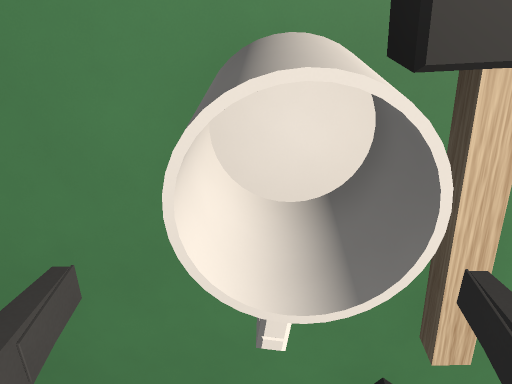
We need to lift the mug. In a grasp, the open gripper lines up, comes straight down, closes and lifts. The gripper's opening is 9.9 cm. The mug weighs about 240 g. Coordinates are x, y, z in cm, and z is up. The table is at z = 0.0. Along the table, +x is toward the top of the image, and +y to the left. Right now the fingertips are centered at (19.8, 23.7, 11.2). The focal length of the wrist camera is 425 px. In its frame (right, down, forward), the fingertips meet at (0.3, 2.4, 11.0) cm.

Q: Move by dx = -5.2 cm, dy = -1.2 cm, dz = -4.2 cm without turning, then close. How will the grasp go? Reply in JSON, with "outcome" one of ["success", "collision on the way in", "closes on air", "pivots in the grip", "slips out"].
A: {"outcome": "success"}
